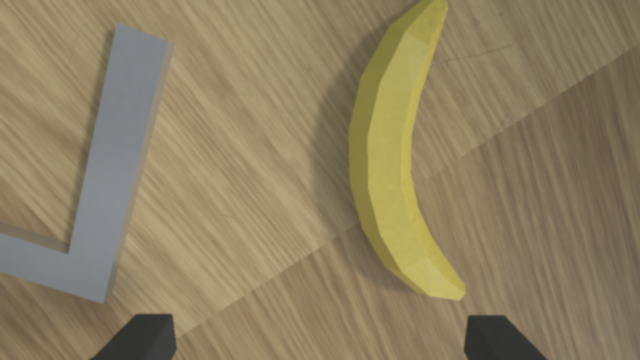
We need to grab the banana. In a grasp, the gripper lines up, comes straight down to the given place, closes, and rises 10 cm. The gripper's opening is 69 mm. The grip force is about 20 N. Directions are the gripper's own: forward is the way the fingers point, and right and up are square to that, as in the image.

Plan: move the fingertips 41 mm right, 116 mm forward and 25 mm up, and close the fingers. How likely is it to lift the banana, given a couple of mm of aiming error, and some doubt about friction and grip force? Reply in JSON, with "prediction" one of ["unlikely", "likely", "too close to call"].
{"prediction": "too close to call"}
